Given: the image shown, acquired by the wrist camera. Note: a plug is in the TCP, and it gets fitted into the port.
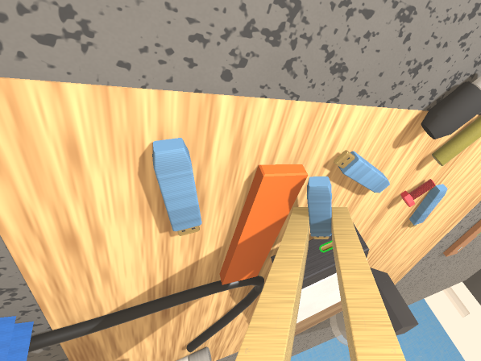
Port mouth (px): (328, 246)
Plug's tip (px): (321, 237)
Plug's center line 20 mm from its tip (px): (320, 217)
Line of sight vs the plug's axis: 27.9 degrees
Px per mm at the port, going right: 1.8
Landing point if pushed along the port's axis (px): (321, 243)
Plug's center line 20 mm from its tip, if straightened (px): (321, 218)

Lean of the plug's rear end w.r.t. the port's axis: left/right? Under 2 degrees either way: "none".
none

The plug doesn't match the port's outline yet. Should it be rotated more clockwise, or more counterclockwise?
It should be rotated more counterclockwise.

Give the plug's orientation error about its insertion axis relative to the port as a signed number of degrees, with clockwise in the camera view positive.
24.9°

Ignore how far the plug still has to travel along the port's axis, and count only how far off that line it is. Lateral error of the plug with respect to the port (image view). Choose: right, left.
Left

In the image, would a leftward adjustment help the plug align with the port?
No

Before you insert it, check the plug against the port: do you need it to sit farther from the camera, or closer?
Closer

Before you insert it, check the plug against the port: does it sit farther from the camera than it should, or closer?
Farther
